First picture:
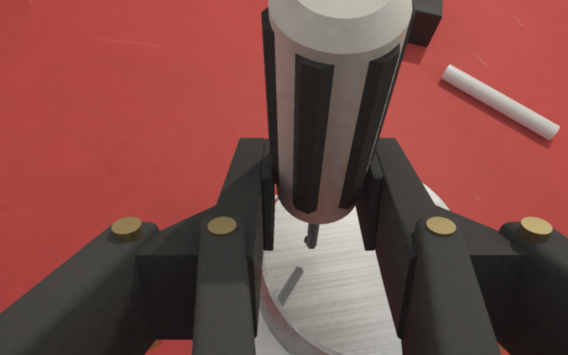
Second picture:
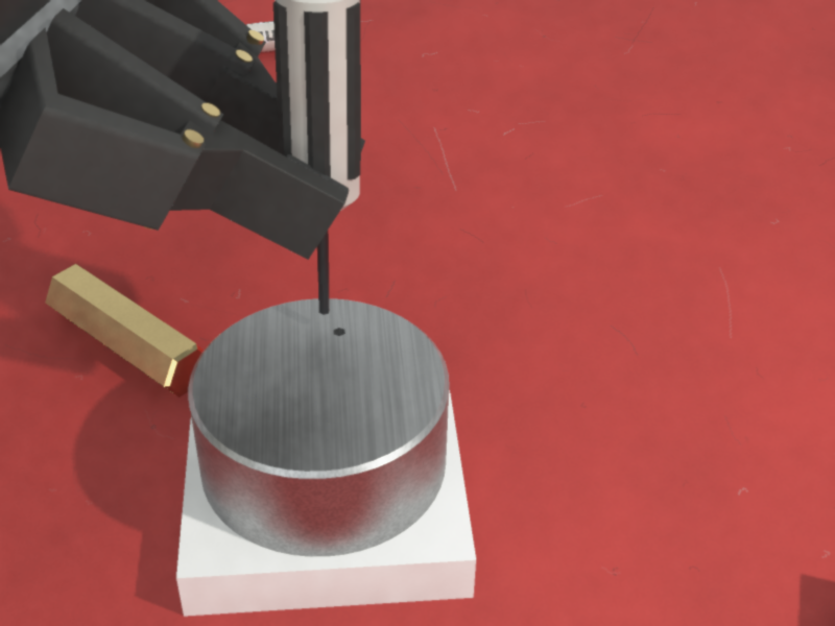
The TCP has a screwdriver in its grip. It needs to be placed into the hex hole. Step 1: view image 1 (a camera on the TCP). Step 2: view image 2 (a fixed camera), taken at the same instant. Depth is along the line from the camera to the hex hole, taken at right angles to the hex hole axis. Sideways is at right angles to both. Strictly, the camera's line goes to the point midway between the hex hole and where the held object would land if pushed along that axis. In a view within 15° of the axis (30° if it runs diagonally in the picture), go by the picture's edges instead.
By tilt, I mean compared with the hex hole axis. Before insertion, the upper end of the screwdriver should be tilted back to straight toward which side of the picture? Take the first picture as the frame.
Right
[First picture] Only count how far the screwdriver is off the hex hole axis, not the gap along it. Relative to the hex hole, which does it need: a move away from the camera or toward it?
away
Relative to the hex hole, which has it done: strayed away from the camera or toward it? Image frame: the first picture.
toward
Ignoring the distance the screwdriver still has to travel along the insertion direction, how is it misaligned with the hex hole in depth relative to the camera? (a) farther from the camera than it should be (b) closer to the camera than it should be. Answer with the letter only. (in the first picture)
b
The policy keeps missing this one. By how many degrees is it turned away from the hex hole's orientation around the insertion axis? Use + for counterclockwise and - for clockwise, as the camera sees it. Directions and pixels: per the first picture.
-11°
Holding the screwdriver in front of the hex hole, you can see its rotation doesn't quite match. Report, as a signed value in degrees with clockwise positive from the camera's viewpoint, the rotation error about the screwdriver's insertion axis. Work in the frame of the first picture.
+11 degrees
